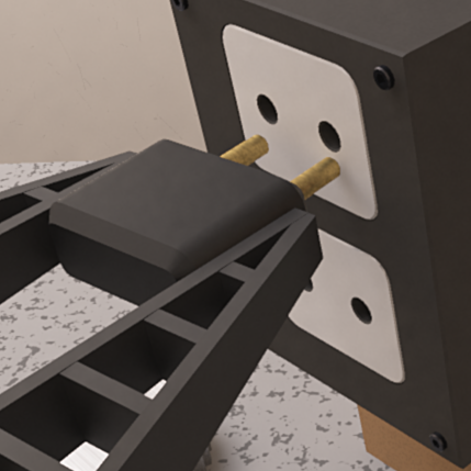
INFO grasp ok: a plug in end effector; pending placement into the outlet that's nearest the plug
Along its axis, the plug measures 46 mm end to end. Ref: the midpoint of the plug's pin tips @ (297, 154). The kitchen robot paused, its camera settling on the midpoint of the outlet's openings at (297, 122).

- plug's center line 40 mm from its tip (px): (142, 256)
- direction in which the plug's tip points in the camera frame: [0.59, -0.52, 0.62]
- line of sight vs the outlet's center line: 60 deg
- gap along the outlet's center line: 2 mm
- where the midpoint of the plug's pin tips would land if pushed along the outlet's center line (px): (303, 150)
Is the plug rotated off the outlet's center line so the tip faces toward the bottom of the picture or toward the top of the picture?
up
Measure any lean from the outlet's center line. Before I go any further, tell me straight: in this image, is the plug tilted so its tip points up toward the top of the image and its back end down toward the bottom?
Yes
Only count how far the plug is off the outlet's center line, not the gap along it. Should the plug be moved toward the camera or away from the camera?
toward the camera
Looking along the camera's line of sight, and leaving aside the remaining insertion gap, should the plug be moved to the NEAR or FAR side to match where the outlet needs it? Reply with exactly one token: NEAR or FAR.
NEAR
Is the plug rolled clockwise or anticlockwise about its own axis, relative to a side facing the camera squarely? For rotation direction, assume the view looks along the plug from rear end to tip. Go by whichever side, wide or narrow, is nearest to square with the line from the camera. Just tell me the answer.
clockwise
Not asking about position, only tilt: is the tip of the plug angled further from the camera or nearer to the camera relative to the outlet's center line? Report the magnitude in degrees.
further, 7 deg
